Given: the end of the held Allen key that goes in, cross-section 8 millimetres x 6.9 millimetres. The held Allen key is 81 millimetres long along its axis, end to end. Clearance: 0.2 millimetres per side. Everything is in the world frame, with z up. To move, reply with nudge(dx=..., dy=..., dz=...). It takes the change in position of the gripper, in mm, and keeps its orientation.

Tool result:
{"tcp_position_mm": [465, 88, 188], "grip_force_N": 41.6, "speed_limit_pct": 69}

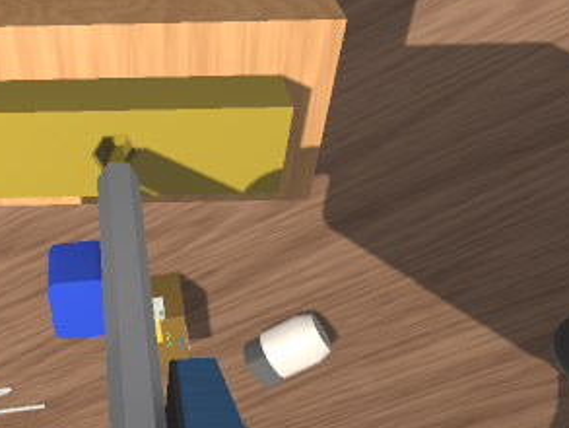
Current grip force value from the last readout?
41.6 N
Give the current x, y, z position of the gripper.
[465, 88, 188]
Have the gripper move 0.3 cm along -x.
nudge(dx=-3, dy=0, dz=0)
